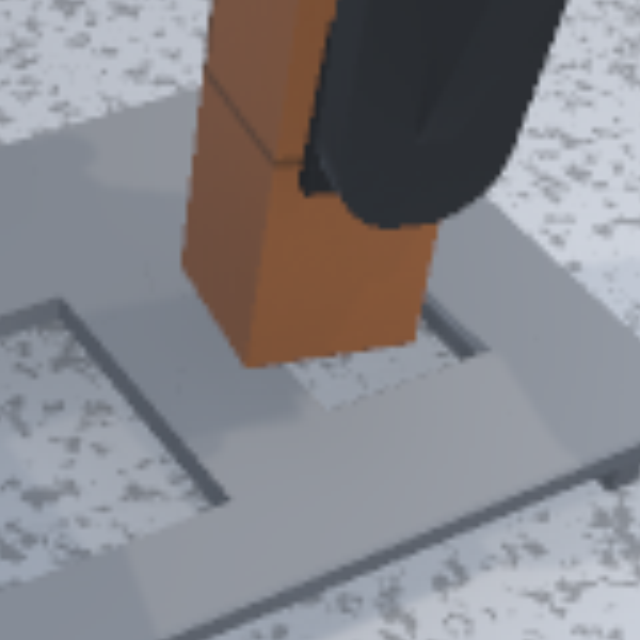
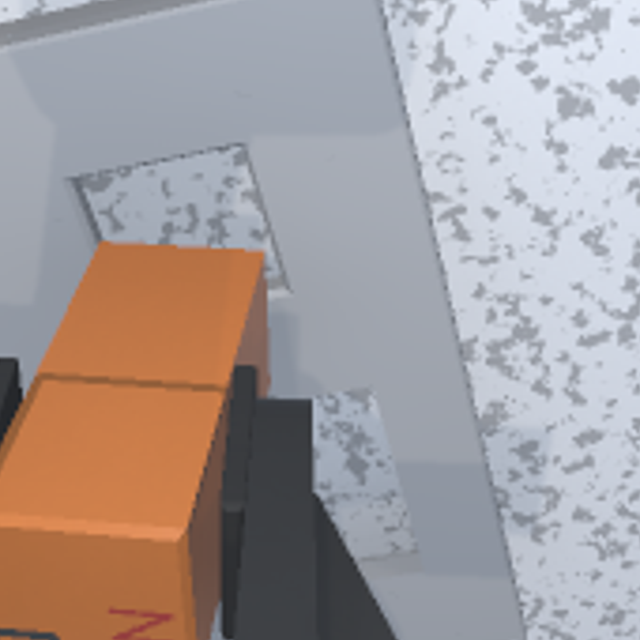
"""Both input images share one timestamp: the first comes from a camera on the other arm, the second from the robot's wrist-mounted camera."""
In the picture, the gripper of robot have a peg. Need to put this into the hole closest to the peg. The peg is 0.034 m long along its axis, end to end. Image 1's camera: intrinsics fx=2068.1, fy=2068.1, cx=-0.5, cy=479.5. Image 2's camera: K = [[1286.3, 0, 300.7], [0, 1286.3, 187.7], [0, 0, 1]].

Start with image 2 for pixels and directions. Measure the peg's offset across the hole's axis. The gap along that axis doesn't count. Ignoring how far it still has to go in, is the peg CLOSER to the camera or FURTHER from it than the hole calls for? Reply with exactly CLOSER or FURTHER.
FURTHER
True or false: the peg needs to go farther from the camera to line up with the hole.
False
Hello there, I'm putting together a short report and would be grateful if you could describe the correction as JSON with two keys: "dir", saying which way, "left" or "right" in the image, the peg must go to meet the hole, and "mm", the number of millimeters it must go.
{"dir": "left", "mm": 1.8}
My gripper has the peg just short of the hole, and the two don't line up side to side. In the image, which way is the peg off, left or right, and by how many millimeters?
Right, 1.8 mm
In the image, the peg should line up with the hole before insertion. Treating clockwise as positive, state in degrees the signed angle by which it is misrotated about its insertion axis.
+13°
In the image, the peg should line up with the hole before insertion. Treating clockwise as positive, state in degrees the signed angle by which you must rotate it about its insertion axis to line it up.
-13°
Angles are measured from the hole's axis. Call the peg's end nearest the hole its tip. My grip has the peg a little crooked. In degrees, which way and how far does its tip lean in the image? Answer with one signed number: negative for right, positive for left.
-6°
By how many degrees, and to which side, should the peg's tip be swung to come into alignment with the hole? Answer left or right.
6 degrees, left
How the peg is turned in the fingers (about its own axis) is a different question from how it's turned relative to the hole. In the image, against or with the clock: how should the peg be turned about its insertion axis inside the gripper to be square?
with the clock
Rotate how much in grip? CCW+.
-3°
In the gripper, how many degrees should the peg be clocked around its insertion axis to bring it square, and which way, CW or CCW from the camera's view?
3° CW
